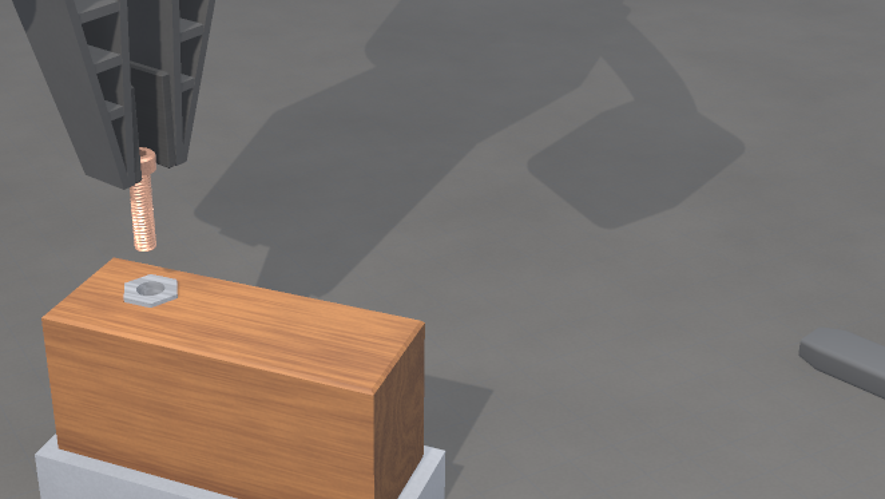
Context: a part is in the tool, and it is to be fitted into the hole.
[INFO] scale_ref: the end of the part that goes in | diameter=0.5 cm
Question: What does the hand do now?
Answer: It's lined up and straight, so guide it straight in.
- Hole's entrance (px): (150, 288)
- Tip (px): (145, 246)
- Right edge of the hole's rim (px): (164, 287)
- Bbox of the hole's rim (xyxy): [136, 281, 164, 295]
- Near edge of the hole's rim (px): (151, 295)
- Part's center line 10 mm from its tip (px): (142, 206)
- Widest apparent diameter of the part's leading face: 22 px
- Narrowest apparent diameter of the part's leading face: 10 px
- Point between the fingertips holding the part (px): (136, 168)
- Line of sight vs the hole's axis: 60.7 degrees
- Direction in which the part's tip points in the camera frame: [0.04, 0.90, 0.43]
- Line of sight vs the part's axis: 62.5 degrees
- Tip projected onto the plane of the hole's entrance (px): (149, 288)
